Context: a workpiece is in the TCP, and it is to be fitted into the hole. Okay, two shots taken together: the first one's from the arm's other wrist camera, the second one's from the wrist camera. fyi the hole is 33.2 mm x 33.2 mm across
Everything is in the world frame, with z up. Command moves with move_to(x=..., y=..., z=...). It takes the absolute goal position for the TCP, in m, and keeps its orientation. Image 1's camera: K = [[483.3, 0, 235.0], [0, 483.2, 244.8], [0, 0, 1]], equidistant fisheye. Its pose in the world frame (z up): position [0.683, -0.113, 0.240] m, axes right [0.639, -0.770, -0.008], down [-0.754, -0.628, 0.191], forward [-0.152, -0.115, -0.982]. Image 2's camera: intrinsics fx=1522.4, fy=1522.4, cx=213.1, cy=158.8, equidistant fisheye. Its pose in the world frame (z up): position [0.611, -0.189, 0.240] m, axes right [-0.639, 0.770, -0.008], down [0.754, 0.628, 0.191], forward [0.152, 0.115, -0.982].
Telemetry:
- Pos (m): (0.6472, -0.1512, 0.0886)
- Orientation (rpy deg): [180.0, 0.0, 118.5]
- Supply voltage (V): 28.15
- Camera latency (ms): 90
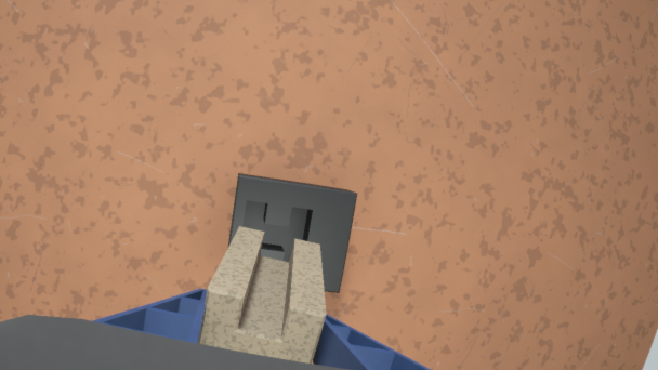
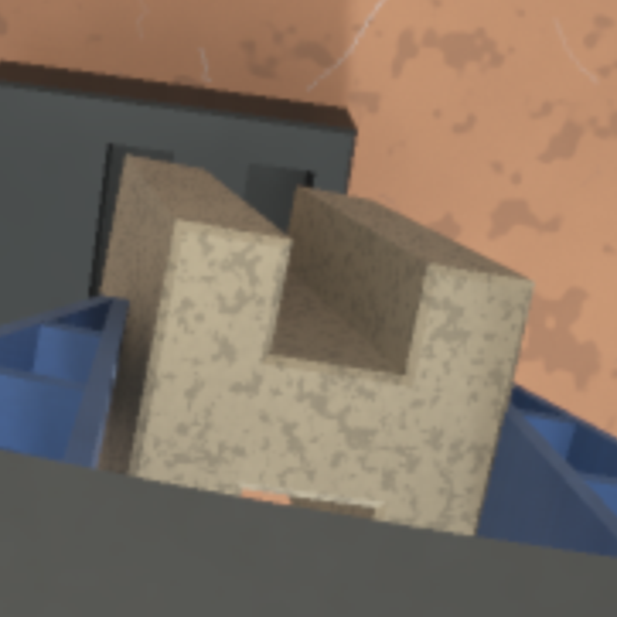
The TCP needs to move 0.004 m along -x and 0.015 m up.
move_to(x=0.6432, y=-0.1512, z=0.1036)
